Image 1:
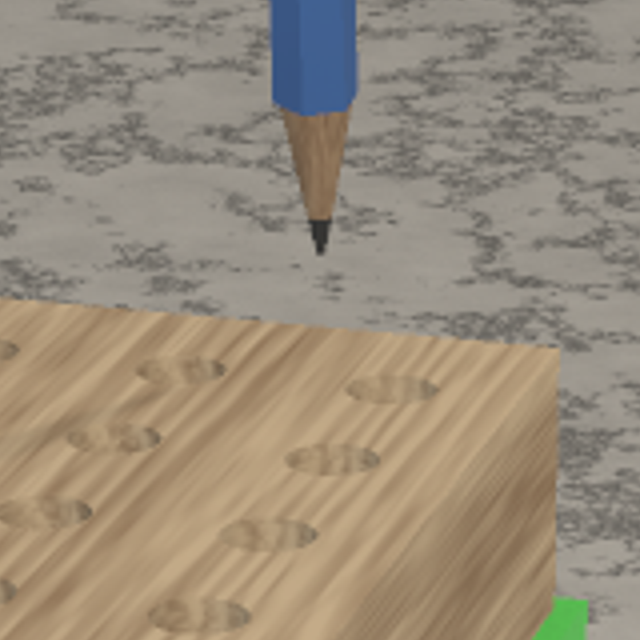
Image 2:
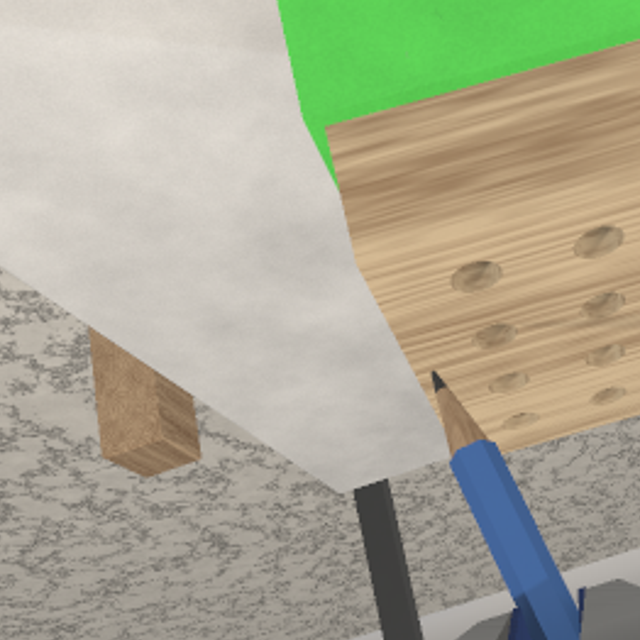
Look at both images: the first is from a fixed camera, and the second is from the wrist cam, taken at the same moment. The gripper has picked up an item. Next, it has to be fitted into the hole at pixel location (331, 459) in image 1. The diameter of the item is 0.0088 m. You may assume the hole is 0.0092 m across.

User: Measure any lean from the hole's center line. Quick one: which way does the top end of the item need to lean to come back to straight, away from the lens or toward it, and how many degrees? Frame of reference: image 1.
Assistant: Away from the lens, 10.3°

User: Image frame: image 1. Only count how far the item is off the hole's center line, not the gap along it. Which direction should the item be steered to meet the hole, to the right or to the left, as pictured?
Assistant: It should be steered to the right.

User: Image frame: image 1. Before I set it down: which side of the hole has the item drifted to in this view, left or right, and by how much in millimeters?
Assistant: Left, 1.1 millimeters

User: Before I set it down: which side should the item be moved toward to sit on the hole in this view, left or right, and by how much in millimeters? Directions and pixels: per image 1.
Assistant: Right, 1.1 millimeters

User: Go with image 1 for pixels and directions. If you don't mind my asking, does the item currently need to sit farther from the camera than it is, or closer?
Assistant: closer

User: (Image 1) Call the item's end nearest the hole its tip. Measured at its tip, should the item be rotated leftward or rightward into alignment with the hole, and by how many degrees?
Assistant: Leftward, 1.9°
